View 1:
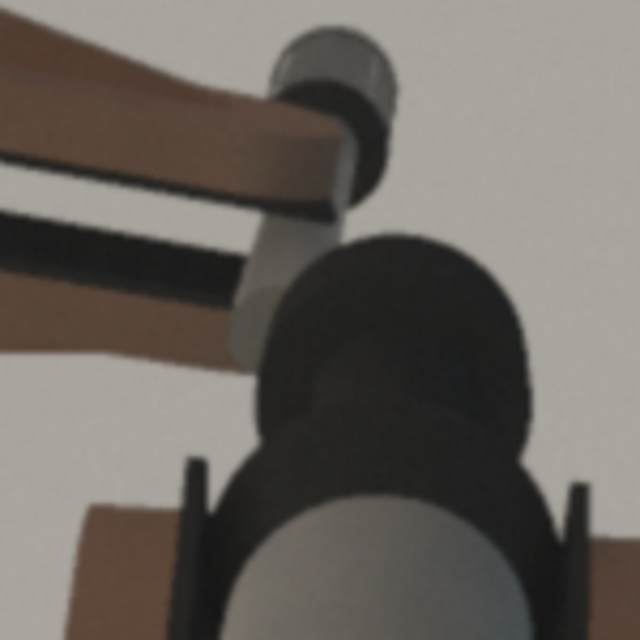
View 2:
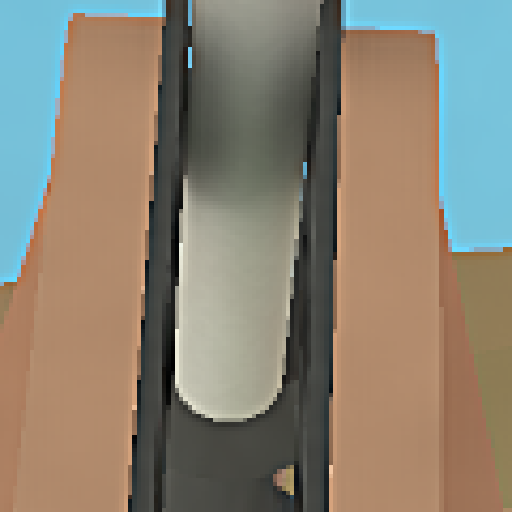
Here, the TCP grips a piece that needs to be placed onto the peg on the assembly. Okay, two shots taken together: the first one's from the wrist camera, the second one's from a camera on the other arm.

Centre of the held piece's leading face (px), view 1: [396, 362]
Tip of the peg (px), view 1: [276, 335]
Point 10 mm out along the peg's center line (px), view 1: [266, 376]
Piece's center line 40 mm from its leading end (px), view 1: [382, 571]
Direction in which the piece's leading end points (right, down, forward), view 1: [-0.01, -0.35, 0.94]
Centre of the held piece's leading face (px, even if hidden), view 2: [233, 268]
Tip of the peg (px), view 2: [228, 374]
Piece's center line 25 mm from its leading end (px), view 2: [217, 478]
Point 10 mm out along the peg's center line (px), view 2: [221, 461]
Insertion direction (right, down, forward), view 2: [0.05, -0.61, -0.79]
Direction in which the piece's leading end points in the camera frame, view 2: [0.05, -0.61, -0.79]
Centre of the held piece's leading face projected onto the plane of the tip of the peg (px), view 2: [234, 262]
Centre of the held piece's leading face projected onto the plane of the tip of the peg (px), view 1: [396, 359]
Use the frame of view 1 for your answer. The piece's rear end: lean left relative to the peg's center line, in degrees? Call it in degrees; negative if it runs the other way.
0
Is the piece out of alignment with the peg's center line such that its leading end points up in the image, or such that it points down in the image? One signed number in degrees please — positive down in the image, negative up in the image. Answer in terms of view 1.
0
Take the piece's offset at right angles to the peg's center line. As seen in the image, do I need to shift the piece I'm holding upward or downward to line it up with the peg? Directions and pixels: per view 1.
upward
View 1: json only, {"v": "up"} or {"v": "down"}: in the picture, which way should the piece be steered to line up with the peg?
{"v": "up"}
